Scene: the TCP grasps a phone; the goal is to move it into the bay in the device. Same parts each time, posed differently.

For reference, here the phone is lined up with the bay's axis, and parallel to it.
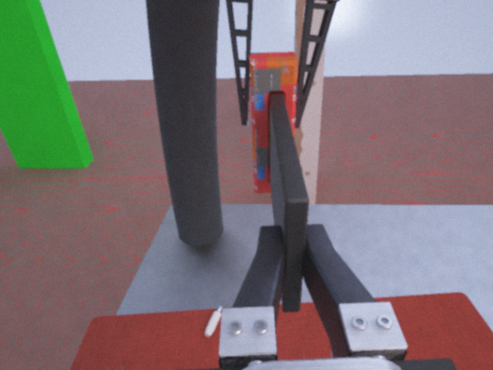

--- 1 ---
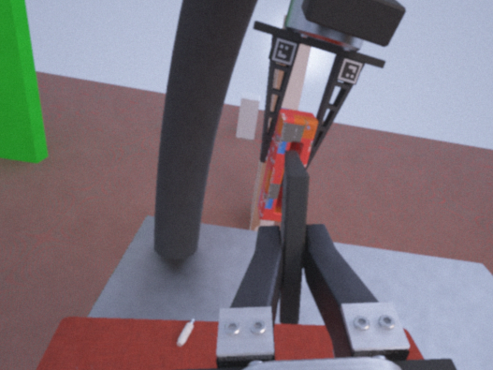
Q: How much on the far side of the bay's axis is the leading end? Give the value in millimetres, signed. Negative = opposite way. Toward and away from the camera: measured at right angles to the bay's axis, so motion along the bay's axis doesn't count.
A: -8

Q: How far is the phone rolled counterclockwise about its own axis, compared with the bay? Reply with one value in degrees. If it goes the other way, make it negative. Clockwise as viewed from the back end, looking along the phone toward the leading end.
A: 8.2

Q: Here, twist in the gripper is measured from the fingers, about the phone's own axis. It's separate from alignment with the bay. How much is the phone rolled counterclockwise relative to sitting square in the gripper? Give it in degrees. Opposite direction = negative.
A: -3.8

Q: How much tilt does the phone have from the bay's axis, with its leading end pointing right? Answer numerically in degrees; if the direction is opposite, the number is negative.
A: 1.7

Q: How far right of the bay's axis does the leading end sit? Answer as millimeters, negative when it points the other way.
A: -3
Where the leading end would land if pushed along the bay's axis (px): (282, 172)
